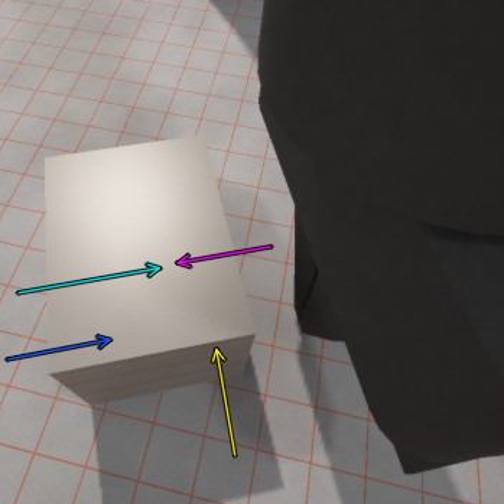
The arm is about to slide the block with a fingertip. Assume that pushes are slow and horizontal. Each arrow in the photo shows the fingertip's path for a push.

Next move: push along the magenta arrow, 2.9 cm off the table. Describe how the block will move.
It slides along with almost no turn.
